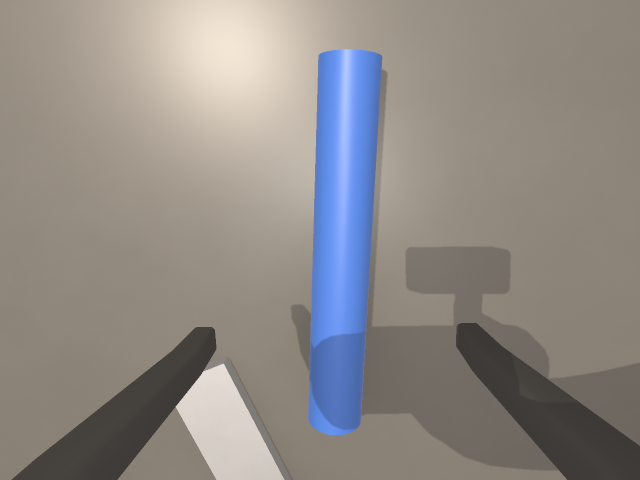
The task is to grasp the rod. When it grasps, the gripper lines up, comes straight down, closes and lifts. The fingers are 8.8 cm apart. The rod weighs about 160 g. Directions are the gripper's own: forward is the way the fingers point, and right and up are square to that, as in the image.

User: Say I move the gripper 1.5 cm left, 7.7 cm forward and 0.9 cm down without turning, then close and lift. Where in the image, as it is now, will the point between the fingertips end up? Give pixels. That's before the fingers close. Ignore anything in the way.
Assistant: (307, 292)

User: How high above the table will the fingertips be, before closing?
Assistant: 2.8 cm

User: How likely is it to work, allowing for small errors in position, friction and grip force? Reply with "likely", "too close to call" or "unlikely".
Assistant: unlikely

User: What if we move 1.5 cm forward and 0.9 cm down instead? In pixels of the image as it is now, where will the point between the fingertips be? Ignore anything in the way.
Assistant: (335, 342)

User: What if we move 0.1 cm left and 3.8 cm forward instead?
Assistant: (333, 301)

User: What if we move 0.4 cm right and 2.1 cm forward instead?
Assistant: (344, 315)

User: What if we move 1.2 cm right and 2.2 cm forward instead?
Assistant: (362, 314)
